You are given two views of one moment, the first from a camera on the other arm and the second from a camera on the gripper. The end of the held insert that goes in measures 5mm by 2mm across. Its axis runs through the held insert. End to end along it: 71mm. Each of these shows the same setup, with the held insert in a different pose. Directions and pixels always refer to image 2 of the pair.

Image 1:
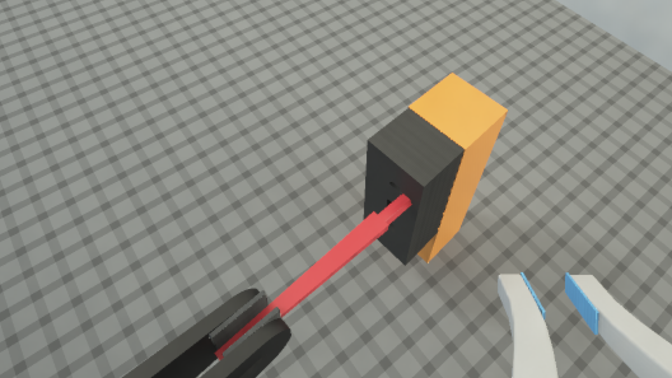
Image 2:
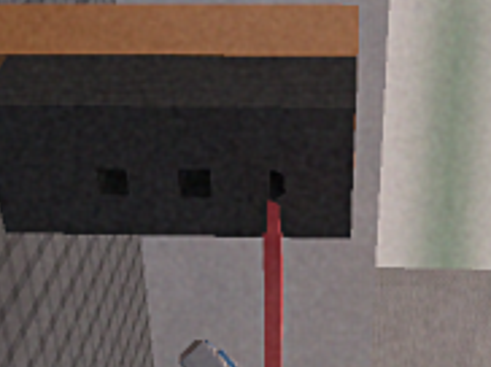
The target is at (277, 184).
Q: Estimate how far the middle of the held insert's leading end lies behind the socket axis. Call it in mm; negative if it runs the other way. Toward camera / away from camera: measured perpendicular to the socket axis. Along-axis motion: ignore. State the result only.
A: 5.3
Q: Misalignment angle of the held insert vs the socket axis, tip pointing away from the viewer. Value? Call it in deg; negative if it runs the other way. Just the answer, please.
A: 1
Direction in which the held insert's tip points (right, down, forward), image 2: [0.00, -0.67, 0.75]
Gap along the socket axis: 0.2 mm

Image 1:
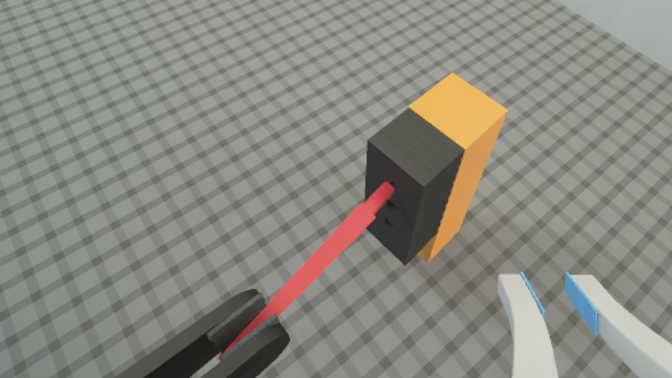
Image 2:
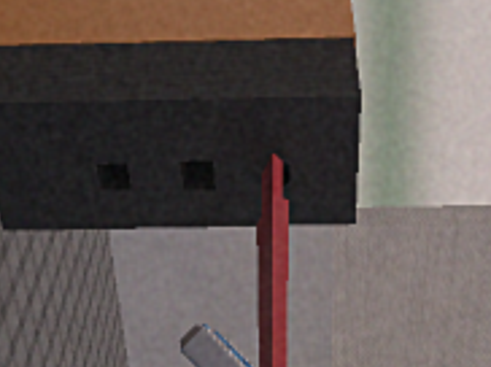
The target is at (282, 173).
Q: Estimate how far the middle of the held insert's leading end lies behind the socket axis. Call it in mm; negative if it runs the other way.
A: -1.8
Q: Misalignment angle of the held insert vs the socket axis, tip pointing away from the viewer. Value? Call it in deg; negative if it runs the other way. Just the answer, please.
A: -5
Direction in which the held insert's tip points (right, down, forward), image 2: [0.00, -0.77, 0.64]
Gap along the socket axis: 0.3 mm

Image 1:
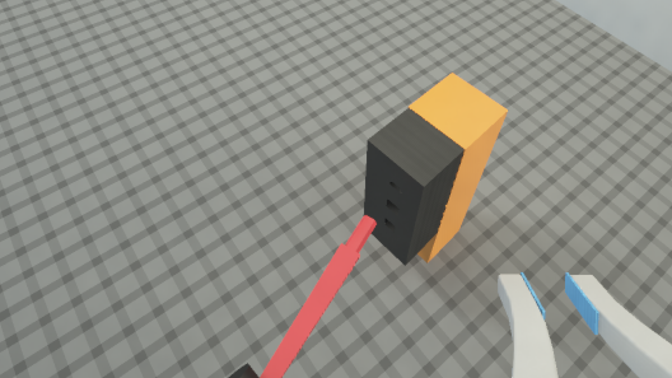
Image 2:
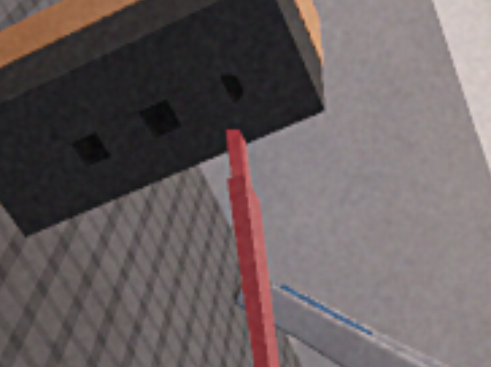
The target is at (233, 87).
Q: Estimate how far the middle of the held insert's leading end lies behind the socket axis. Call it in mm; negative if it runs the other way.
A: 2.1
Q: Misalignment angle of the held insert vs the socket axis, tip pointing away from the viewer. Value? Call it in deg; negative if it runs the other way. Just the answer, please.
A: -14
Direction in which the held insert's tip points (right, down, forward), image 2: [-0.11, -0.82, 0.56]
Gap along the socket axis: 14.4 mm

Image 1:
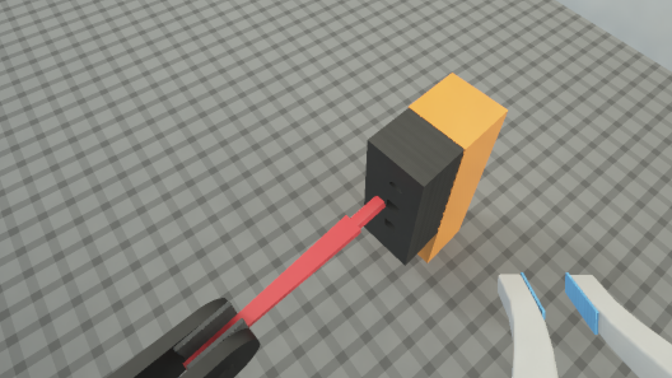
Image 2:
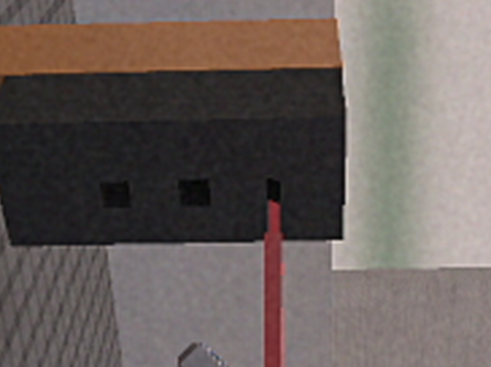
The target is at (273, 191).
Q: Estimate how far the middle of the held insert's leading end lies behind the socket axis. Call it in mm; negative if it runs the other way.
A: 0.0
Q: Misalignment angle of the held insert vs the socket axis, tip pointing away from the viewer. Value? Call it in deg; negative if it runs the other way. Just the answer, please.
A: 0
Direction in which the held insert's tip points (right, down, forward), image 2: [0.00, -0.67, 0.75]
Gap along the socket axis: 7.2 mm

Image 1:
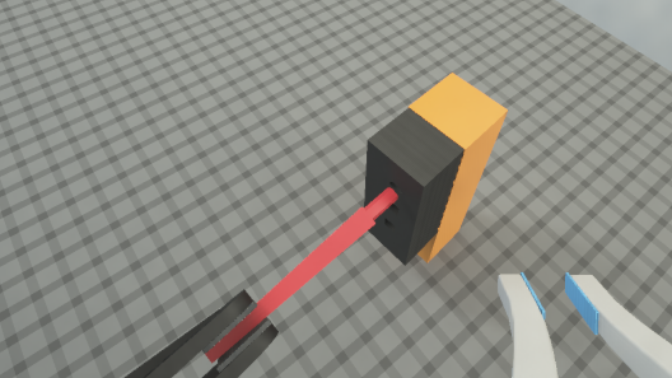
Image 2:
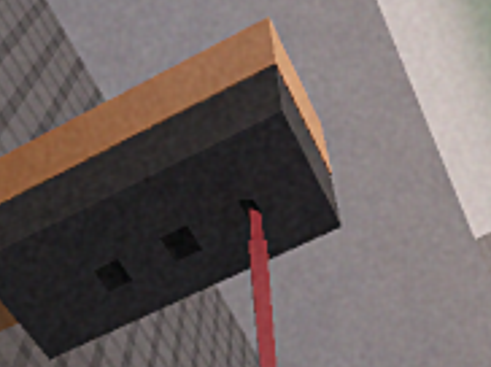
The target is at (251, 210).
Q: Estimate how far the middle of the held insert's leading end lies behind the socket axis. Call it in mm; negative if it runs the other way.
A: 1.0
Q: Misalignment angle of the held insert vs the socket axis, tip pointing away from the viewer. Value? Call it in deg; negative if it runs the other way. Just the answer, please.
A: 0
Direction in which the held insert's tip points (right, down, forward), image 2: [-0.06, -0.64, 0.76]
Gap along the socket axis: 2.0 mm
